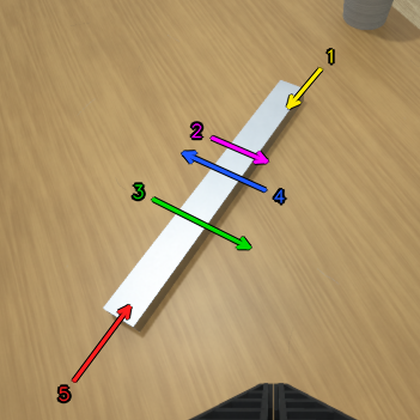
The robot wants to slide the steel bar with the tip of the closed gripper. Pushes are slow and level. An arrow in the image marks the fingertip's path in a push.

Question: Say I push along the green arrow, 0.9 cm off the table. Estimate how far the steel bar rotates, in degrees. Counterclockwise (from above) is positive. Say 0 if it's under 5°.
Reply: 32
